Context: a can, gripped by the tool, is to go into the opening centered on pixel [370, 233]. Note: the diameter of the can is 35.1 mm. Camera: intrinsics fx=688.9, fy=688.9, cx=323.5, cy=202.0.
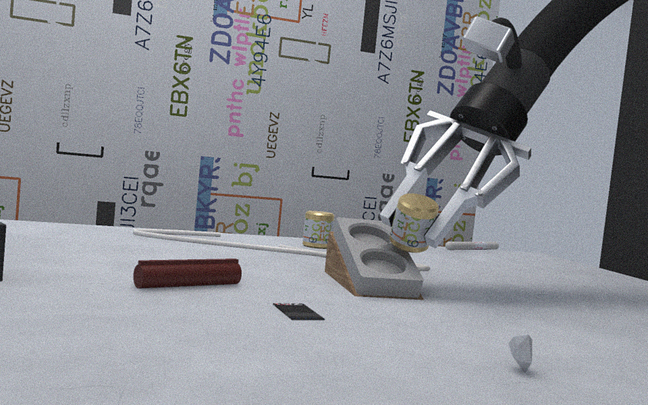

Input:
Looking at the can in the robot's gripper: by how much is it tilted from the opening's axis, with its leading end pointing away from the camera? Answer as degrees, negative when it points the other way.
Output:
0
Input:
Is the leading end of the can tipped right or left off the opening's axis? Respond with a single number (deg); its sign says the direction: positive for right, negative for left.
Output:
0
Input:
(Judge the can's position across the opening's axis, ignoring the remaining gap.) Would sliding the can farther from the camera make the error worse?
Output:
No
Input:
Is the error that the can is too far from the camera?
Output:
No
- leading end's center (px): (408, 244)
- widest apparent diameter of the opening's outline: 42 px
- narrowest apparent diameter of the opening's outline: 18 px
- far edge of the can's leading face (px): (409, 236)
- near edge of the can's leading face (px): (407, 251)
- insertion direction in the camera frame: [-0.17, 0.90, 0.40]
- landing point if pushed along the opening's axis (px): (406, 250)
